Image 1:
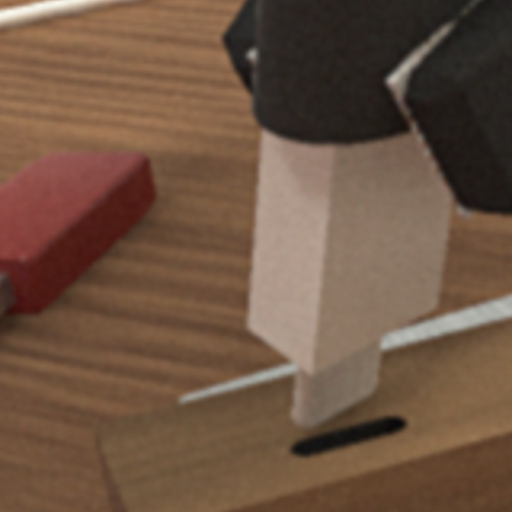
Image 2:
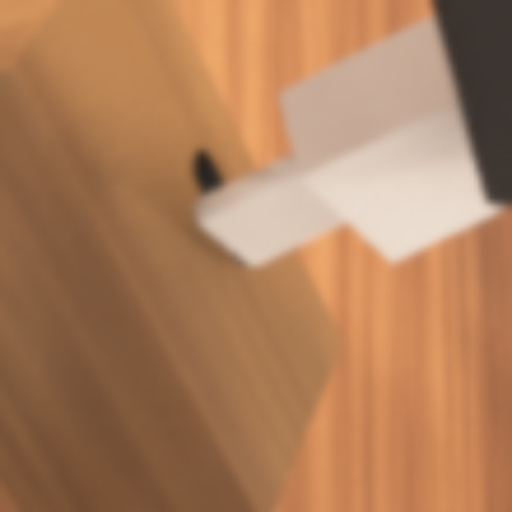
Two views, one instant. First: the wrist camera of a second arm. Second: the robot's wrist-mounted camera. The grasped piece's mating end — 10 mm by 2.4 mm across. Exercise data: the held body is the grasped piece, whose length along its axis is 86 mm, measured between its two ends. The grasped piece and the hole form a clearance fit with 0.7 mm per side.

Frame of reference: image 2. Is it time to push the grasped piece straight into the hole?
No. Tilt the grasped piece's tail end 16° toward the bottom of the picture and 9° to the near side, pivoting on its tip. Twist it 27° clockwise, as seen from its tail end. Shift the grasped piece 2.2 mm toward the top of the picture and 3.4 mm to the far side. Then guide it straight in.
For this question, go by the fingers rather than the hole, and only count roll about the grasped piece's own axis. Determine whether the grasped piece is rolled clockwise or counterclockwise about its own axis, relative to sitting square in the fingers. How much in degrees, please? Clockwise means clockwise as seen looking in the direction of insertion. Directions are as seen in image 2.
0°
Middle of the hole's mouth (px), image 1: x=349, y=436
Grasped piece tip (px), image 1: x=334, y=403
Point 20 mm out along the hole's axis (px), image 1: x=318, y=243
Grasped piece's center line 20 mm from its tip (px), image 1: x=353, y=236
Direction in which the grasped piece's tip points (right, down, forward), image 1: [-0.17, 0.79, 0.59]
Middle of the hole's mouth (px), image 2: x=223, y=207
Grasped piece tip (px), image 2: x=224, y=235
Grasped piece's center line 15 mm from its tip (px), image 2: x=384, y=156
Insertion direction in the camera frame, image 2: [-0.91, 0.16, 0.37]
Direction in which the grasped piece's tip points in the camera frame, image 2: [-0.88, 0.43, 0.20]
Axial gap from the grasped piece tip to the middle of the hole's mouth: 1.6 mm
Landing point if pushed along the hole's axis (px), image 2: x=207, y=238
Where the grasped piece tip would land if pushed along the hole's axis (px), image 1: x=337, y=418
